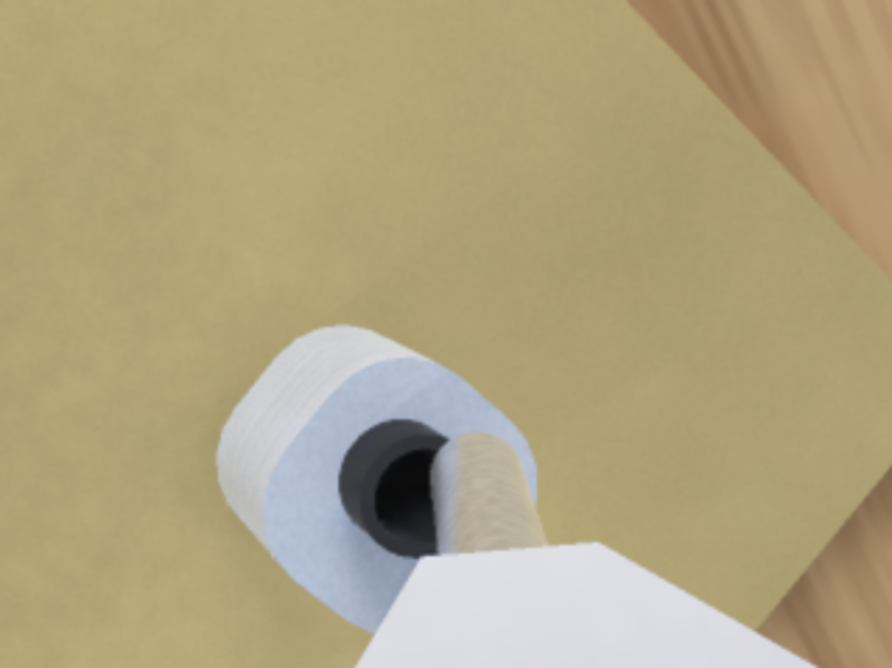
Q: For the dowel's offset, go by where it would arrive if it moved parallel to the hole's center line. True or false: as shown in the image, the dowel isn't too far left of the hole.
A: True
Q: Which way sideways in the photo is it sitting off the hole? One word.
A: right
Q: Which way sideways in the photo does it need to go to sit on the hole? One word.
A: left
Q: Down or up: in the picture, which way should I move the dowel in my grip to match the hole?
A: down
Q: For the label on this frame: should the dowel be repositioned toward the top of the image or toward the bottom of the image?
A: Bottom
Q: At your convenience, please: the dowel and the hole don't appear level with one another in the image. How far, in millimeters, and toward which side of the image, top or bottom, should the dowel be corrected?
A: Toward the bottom, 5 mm
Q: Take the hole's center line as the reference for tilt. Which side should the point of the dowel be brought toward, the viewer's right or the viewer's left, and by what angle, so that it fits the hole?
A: The viewer's left, 18.1°
